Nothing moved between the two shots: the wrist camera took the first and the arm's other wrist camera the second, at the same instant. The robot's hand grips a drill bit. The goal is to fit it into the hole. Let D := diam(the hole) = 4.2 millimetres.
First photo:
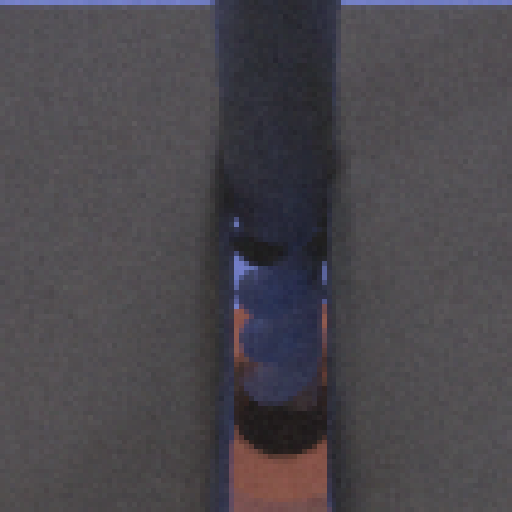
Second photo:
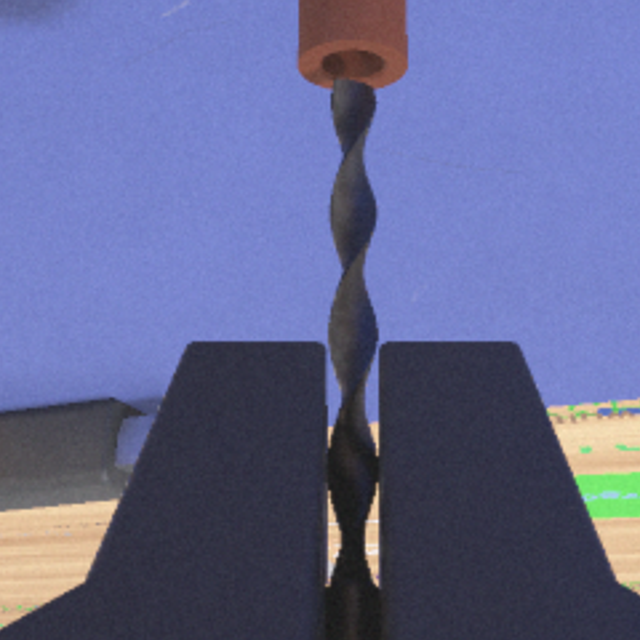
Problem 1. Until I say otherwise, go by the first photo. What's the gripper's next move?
It's lined up and straight, so push it straight in.
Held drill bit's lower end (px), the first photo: (281, 383)
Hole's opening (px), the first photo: (283, 396)
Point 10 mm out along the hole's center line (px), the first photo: (282, 344)
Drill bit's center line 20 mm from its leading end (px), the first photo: (280, 266)
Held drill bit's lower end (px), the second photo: (353, 85)
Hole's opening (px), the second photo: (352, 66)
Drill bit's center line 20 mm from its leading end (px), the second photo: (353, 397)
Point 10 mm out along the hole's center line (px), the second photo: (352, 210)
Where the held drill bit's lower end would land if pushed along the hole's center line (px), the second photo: (353, 68)
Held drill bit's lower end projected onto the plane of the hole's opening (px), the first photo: (282, 389)
